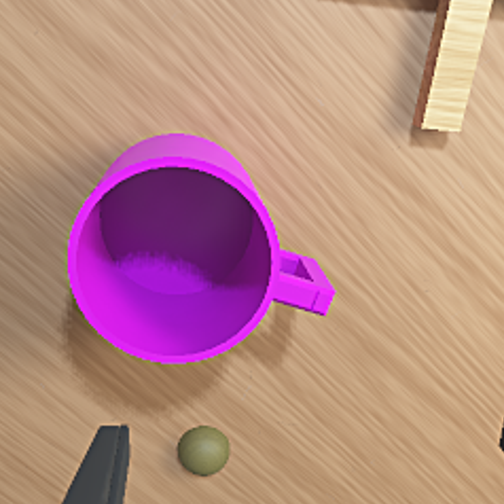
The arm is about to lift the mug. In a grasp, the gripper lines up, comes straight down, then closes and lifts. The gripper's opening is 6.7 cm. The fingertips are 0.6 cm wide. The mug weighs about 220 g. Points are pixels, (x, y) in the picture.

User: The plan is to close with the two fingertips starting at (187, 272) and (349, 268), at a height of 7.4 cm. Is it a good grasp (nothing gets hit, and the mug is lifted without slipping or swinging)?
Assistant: Yes.
